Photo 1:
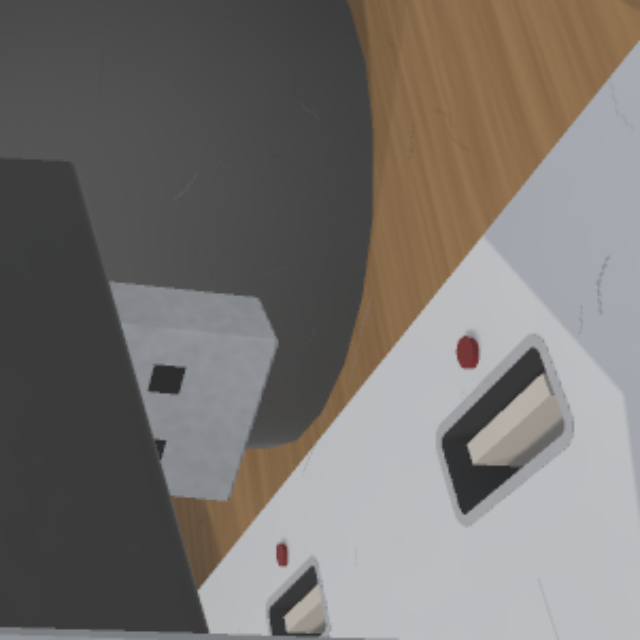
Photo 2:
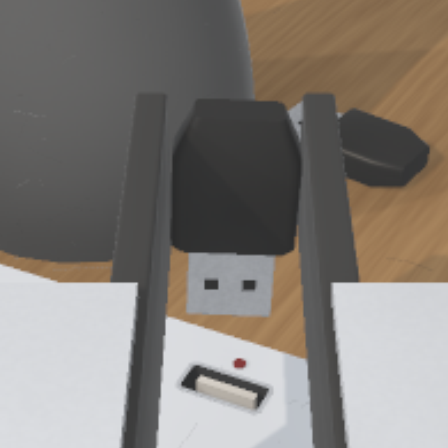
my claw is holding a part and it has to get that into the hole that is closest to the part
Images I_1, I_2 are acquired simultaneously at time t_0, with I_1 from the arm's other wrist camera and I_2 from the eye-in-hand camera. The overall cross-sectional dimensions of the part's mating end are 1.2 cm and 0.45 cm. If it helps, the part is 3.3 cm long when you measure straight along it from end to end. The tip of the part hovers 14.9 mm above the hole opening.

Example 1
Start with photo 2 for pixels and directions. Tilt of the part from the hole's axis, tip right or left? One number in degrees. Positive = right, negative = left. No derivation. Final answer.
-3
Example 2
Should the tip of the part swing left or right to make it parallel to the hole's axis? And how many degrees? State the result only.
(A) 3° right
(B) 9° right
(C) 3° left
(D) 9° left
A
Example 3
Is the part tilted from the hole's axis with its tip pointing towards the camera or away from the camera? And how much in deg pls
towards, 1°
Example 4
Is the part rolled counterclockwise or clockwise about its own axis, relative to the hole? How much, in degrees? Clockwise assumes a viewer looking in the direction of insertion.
counterclockwise, 25°
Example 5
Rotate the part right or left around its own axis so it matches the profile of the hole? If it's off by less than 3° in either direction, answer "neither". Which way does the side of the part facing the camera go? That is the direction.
left
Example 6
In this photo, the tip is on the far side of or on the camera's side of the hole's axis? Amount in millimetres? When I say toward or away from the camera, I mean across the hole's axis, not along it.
far side, 1.3 mm
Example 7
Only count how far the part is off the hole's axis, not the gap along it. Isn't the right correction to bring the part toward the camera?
Yes
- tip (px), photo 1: (245,400)
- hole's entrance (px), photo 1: (497,434)
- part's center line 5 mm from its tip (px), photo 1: (162,392)
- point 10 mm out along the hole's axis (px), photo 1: (331,426)
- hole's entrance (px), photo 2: (224,387)
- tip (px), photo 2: (228,306)
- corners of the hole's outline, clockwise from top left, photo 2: (194,364), (270,388), (256,411), (179,386)
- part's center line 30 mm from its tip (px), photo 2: (239,127)
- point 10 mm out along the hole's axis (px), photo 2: (224,337)
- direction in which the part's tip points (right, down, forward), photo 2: [-0.05, 0.84, 0.55]
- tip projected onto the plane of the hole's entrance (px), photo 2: (228,381)
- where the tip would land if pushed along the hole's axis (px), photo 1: (489,412)
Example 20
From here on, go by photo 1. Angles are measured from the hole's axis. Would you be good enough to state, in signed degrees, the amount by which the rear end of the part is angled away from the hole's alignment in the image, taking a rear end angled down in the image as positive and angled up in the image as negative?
-3°
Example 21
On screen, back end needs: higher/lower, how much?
Lower, 3°
